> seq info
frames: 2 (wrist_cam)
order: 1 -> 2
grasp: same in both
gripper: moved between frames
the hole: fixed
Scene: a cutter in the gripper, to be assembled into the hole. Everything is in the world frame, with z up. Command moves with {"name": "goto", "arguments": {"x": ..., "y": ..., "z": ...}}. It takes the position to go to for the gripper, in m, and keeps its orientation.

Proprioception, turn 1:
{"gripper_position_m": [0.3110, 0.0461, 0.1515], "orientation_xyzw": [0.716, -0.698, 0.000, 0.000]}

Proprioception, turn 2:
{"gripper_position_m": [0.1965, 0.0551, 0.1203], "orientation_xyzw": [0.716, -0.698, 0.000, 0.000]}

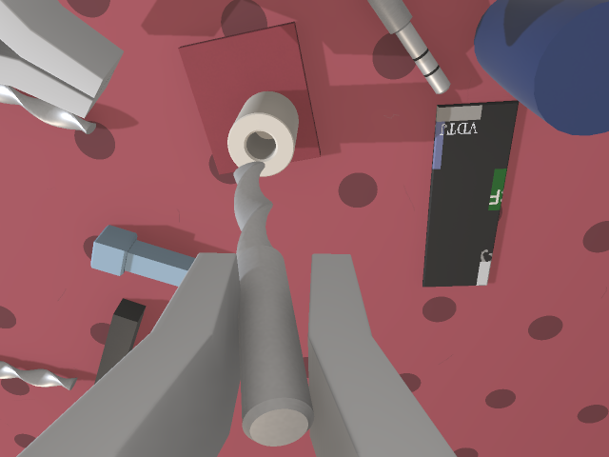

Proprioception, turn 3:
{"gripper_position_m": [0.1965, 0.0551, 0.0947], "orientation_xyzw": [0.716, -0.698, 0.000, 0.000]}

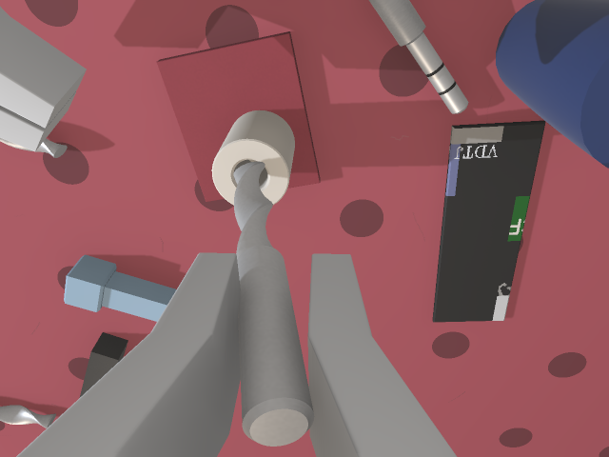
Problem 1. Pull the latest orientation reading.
[0.716, -0.698, 0.000, 0.000]
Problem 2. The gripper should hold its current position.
{"name": "goto", "arguments": {"x": 0.1965, "y": 0.0551, "z": 0.0947}}
